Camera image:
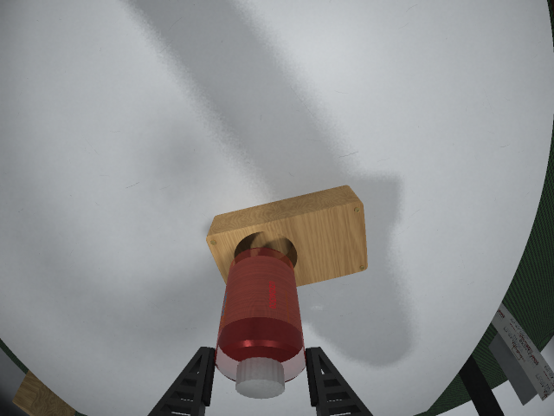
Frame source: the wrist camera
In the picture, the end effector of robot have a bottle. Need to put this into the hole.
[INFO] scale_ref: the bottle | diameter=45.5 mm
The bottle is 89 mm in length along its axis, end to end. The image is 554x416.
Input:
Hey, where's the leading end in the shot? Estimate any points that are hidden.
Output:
(261, 272)
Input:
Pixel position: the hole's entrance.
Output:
(265, 258)
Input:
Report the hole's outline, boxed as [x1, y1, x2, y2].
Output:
[234, 231, 297, 282]
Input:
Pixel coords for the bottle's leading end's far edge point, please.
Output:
(261, 293)
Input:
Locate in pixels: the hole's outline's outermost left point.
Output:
(234, 257)
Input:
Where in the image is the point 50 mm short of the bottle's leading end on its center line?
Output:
(260, 327)
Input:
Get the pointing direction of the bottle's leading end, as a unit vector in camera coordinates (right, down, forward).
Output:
[-0.03, -0.43, 0.90]
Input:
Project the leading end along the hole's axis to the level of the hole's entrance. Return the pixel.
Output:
(262, 260)
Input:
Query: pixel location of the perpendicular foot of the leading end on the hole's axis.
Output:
(265, 270)
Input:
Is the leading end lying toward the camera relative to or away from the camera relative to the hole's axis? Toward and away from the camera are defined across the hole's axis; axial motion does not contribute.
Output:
Away
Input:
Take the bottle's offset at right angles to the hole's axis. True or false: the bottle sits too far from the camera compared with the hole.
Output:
True
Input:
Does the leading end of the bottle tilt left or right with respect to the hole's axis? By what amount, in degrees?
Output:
0°
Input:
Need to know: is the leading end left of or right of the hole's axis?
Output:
Left
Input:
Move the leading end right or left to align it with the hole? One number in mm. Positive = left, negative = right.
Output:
-2.7
